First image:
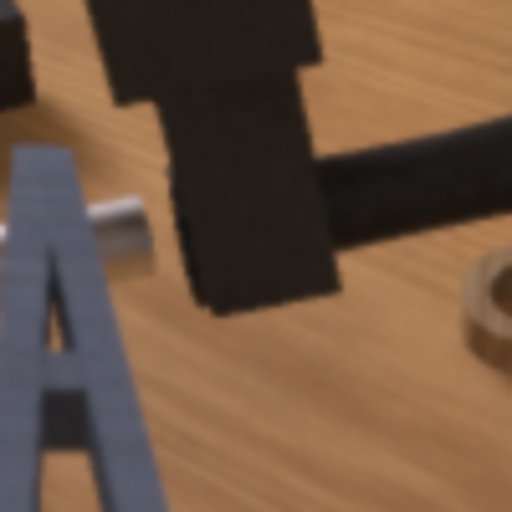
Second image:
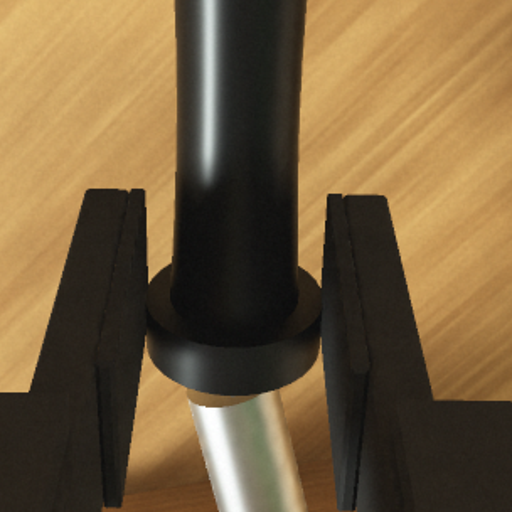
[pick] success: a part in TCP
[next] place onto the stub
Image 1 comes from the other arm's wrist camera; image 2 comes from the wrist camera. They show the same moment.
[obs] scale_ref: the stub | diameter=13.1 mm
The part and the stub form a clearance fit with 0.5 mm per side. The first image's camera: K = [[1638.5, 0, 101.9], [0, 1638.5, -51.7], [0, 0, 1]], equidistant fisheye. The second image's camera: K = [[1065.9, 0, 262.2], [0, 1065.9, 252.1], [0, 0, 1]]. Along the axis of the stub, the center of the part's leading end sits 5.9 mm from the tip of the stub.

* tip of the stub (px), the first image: (144, 235)
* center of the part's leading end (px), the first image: (183, 235)
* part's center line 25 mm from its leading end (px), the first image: (336, 203)
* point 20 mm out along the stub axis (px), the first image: (263, 208)
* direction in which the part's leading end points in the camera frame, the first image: [-0.97, 0.21, 0.10]
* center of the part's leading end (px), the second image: (233, 343)
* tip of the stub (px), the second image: (230, 382)
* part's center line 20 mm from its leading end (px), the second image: (236, 219)
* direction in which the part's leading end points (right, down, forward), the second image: [-0.03, 0.86, 0.52]
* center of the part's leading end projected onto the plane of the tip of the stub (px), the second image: (242, 379)
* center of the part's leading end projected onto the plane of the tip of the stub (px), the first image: (147, 243)

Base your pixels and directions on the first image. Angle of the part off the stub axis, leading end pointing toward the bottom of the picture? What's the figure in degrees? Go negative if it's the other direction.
-1

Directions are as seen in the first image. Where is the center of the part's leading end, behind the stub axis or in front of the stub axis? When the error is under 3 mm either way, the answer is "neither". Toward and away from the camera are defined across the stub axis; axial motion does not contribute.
neither

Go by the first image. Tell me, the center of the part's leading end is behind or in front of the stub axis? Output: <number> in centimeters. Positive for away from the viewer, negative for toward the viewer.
-0.11

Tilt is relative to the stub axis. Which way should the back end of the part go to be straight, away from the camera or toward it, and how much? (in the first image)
Away from the camera, 16 degrees.

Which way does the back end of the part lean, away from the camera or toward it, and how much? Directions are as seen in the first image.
Toward the camera, 16 degrees.
